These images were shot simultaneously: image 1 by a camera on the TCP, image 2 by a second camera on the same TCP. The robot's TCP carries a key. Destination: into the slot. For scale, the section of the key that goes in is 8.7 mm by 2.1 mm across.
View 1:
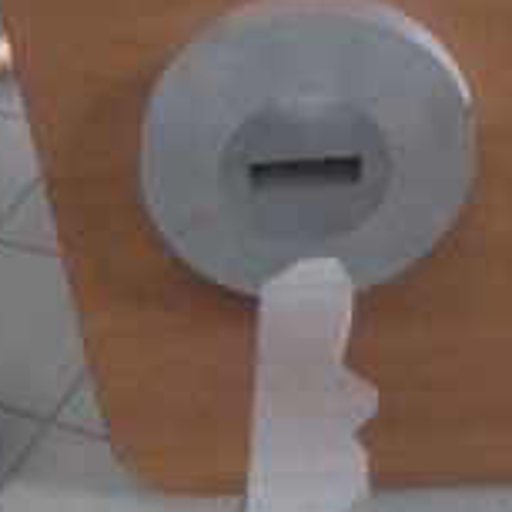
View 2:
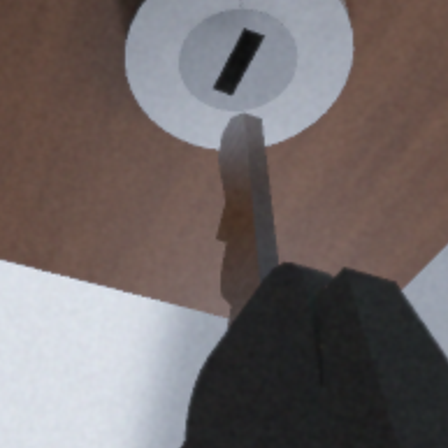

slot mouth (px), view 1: (305, 173)
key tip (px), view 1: (319, 269)
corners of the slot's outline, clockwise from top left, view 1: (248, 163), (361, 155), (361, 184), (250, 192)
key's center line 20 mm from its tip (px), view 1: (315, 462)
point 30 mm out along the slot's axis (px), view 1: (313, 438)
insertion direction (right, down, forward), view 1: [0.06, -0.79, 0.60]
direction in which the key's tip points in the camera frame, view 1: [0.10, -0.79, 0.60]
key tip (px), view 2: (234, 128)
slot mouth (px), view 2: (237, 63)
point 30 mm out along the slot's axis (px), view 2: (248, 240)
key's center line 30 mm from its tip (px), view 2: (250, 334)
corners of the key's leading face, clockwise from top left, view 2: (231, 117), (248, 123), (238, 140), (221, 134)
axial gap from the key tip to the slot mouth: 12 mm
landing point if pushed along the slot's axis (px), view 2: (231, 67)
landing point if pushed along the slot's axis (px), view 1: (315, 177)
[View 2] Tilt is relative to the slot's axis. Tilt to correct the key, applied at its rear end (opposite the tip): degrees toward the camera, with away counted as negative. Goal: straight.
-2°
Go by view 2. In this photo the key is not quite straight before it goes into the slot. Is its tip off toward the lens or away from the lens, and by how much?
Away from the lens, 2°
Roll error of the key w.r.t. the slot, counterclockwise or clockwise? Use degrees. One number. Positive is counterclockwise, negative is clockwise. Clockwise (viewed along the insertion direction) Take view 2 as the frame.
0
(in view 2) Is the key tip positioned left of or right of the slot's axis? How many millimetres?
left, 1 mm
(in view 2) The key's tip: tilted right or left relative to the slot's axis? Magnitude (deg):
left, 1 degree
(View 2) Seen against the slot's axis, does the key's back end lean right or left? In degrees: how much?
right, 1 degree
